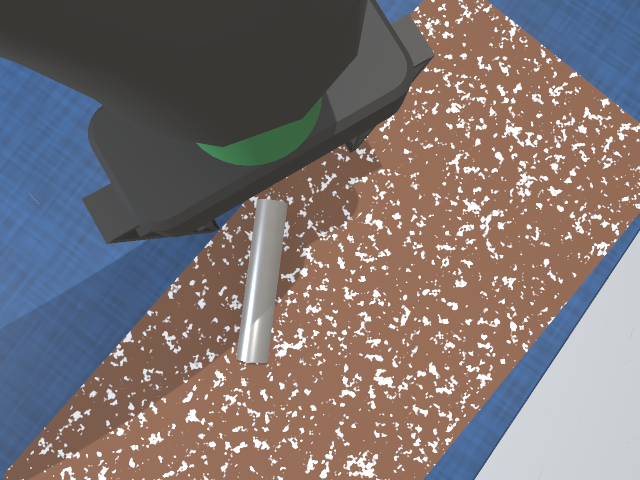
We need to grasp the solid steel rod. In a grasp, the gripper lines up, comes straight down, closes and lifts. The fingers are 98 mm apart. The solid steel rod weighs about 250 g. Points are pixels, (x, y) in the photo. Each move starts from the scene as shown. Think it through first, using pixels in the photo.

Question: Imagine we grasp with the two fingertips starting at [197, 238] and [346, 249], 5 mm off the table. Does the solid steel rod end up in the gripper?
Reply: Way in: clear.
The fingers overlap it by 15 mm from their tips.
Width at the pads: 20 mm
Once gripped, the pads press on it head-on.
Weight: about 250 g
Center of mass: [262, 280], 24 mm horizontally from the middle of where it's gripped
The pads can hold that.
Answer: Yes.

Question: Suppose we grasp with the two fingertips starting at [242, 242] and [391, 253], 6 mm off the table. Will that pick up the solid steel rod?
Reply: Way in: clear.
The fingers overlap it by 14 mm from their tips.
Width at the pads: 23 mm
Once gripped, the pads press on it head-on.
Weight: about 250 g
Center of mass: [262, 280], 24 mm horizontally from the middle of where it's gripped
The pads can hold that.
Answer: Yes

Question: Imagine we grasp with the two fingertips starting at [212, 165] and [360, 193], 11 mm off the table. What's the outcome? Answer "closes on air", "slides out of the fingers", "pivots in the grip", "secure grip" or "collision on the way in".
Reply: Way in: clear.
Between the pads: nothing. They close 9 mm to the side of it.
Answer: closes on air
